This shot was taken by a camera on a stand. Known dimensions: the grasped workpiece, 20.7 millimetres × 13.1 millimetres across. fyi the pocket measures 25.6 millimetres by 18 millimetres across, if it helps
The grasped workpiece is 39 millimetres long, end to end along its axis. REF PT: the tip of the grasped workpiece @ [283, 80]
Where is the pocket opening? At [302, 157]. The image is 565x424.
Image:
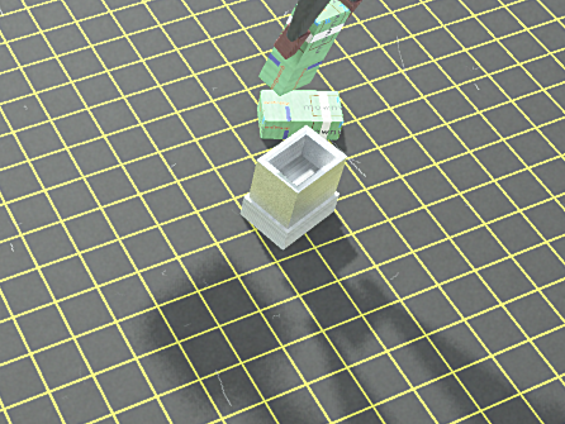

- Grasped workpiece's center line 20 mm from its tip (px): [303, 44]
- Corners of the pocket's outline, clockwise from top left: [267, 159], [307, 132], [336, 155], [297, 184]
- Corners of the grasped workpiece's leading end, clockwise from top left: [260, 78], [288, 66], [307, 83], [279, 96]
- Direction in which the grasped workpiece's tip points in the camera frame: [-0.27, 0.58, 0.77]
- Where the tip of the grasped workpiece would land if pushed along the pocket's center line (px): [271, 134]

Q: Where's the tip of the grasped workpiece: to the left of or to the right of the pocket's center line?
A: Left

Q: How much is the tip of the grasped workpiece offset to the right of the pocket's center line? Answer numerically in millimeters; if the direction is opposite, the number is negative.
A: -16

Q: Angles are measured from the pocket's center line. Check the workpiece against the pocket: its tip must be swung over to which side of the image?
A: Right

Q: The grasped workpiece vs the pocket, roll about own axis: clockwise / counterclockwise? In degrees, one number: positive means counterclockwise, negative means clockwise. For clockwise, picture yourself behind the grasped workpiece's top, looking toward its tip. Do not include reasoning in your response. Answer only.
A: -1

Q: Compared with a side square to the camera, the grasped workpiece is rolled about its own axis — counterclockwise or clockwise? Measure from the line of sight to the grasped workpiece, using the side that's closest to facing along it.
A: Clockwise

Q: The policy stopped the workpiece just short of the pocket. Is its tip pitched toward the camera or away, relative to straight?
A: Its tip is pitched toward the camera.

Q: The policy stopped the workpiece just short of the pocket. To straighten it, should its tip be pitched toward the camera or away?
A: Its tip should be pitched away from the camera.

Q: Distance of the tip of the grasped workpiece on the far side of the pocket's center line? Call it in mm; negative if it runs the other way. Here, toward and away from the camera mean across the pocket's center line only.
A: 10

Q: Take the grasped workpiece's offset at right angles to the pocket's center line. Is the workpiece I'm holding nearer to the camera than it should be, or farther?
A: It's farther than it should be.
